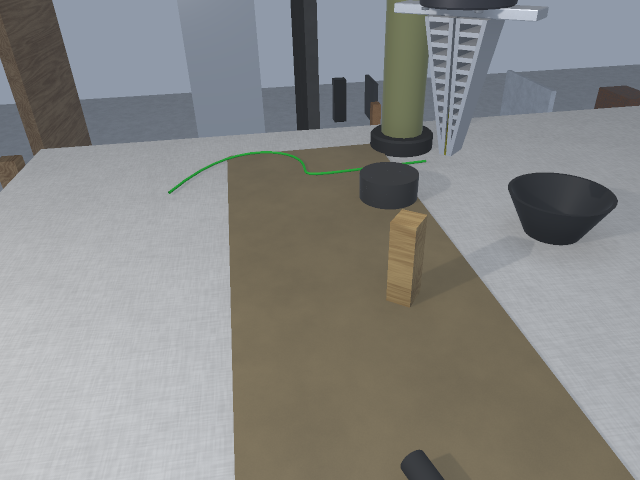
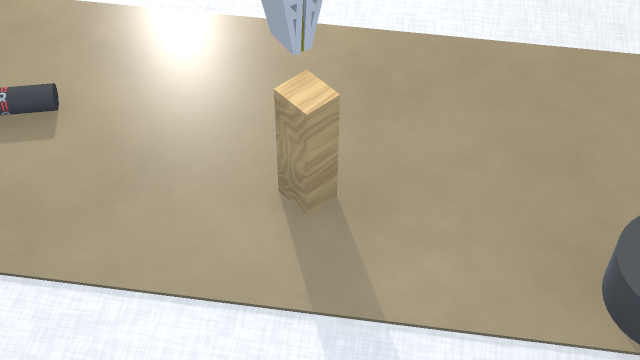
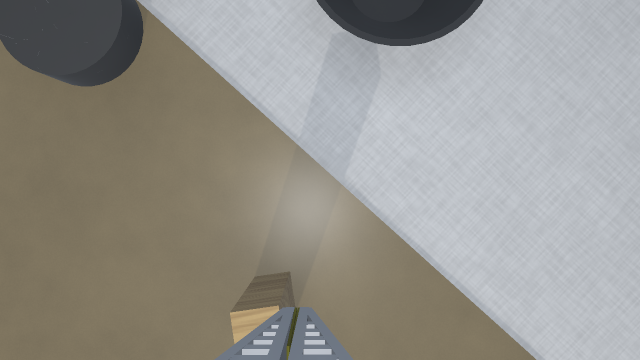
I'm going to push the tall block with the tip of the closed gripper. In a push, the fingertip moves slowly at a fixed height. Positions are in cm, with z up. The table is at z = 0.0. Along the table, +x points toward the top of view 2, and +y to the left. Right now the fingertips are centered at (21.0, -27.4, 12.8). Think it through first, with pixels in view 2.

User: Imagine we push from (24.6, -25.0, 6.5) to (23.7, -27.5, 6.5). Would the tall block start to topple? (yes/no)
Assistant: Center of mass: (307, 145)
Path: (247, 91) to (297, 103)
The push is 6.5 cm up, and the edge of the base is 1.4 cm past the center of mass.
Tipping takes table friction over about 0.2, and most tables have more.
Answer: yes
